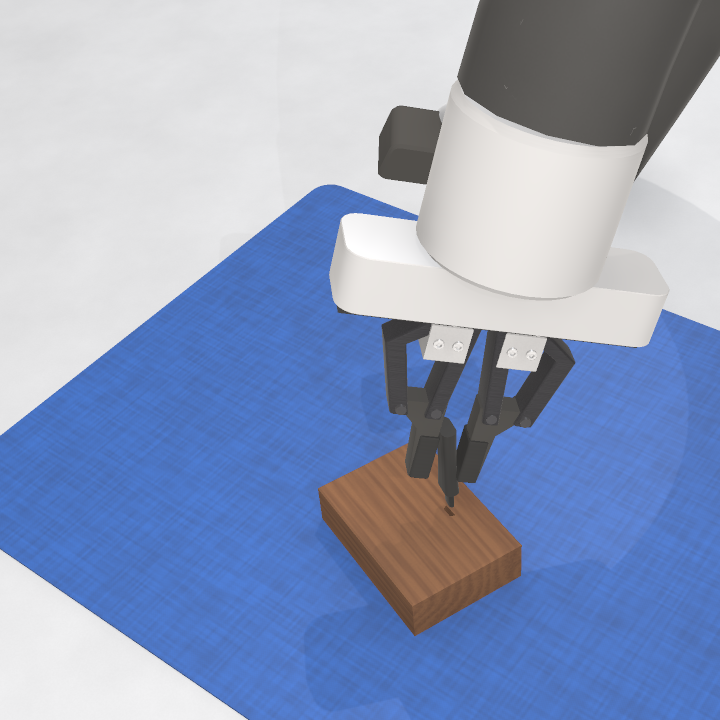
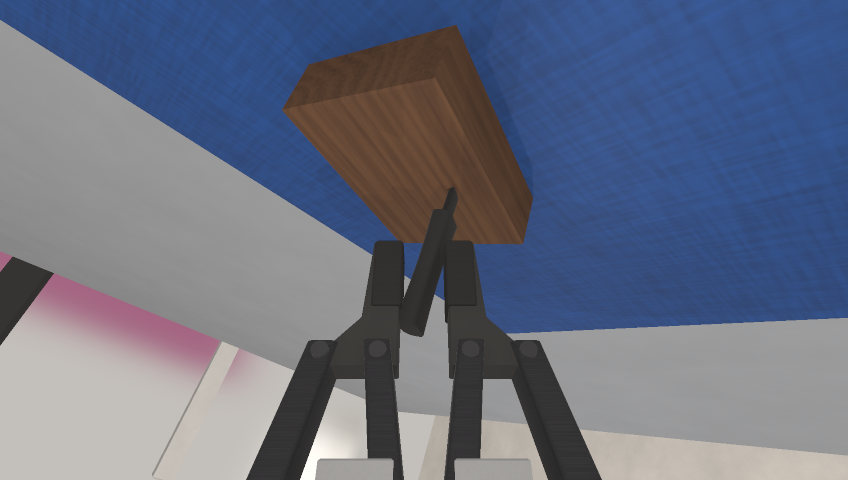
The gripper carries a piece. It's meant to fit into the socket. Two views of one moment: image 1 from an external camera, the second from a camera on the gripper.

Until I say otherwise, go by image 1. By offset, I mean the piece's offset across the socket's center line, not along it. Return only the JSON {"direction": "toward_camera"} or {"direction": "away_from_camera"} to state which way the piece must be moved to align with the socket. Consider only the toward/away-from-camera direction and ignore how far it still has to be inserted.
{"direction": "toward_camera"}

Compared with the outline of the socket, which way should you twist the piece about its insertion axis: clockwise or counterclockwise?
Twist it counterclockwise.

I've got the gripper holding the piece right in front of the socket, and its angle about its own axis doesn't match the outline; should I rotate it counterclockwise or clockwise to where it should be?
Rotate it 10° counterclockwise.
